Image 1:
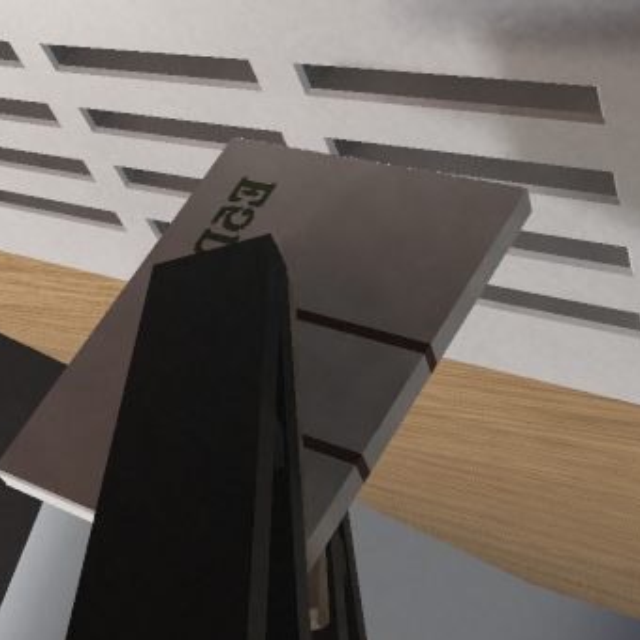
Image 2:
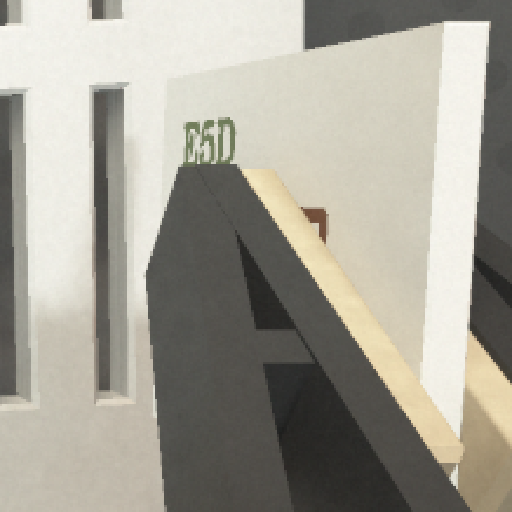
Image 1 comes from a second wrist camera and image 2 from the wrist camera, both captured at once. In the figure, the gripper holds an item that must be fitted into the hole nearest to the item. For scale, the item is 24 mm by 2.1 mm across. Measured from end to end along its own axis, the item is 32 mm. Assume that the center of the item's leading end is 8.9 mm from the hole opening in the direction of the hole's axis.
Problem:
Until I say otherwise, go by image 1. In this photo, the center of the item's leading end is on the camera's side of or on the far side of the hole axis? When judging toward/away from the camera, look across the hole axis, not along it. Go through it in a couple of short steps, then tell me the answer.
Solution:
Image 1: leading end at [373, 169], hole at [437, 91]
Image 2: leading end at [172, 249], hole at [112, 246]
Let g be the gap along the axis, d the offset away from image 1's camera, and s the offset to the right in image 1
s ≈ -0.7 mm
In image 1 it looks 6.6 mm out along the axis: 0.79 g + 0.61 d = 6.6
In image 2 it looks 4.0 mm out along the axis: 0.35 g - 0.81 d - 0.48 s = 4.0
Solving: g = 8.9 mm, d = -0.7 mm
Answer: camera's side
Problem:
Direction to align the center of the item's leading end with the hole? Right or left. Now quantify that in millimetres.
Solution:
0.7 mm right
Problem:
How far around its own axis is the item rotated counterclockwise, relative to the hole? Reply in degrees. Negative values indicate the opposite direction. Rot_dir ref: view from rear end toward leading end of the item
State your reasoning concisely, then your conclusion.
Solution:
Across its leading end, its midline runs from [238, 145] to [531, 197]
Matched to the hole, that would run from [241, 151] to [529, 190]
So it's rolled about 3° clockwise
Answer: -3
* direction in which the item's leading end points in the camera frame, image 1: [0.54, -0.80, 0.26]
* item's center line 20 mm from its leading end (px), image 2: [318, 266]
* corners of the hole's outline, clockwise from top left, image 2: [94, 89], [126, 88], [130, 398], [99, 400]
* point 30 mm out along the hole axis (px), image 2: [310, 268]
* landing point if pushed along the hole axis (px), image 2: [125, 244]
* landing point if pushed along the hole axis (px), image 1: [433, 80]
